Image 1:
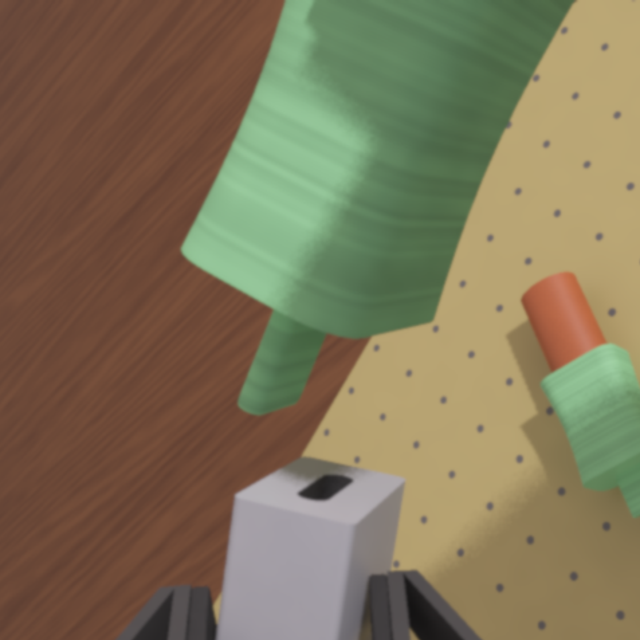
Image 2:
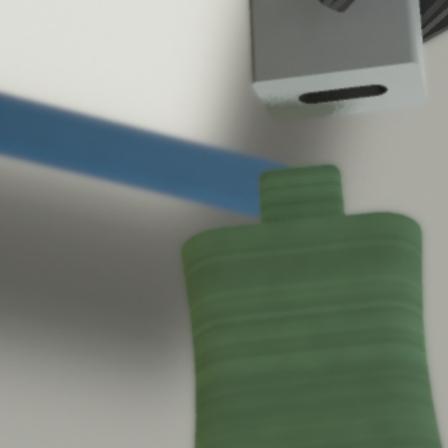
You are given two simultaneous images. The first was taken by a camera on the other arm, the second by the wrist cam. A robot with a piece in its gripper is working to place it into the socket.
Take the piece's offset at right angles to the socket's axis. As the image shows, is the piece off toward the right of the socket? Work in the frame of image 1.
No
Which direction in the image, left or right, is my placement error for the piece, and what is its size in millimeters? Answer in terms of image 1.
Left, 7.0 mm
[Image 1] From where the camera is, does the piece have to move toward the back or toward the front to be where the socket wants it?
front
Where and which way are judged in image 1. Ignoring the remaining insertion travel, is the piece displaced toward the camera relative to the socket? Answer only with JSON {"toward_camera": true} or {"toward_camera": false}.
{"toward_camera": false}
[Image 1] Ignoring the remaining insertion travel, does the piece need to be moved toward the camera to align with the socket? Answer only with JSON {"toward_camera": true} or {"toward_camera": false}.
{"toward_camera": true}
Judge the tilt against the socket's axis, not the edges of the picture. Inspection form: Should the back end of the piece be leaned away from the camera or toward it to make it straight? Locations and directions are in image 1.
The back end should be leaned 9° away from the camera.
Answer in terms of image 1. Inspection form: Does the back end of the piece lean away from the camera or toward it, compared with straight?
The back end leans 9° toward the camera.
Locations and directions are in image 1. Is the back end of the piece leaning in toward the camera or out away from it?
toward
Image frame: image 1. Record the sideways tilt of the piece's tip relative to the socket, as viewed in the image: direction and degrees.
Left, 13°
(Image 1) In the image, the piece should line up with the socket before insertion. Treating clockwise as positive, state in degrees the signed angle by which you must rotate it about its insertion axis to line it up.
-8°
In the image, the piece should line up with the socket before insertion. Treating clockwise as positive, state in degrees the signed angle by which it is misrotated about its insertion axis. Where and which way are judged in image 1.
+8°
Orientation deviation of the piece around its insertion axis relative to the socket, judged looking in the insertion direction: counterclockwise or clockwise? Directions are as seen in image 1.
clockwise
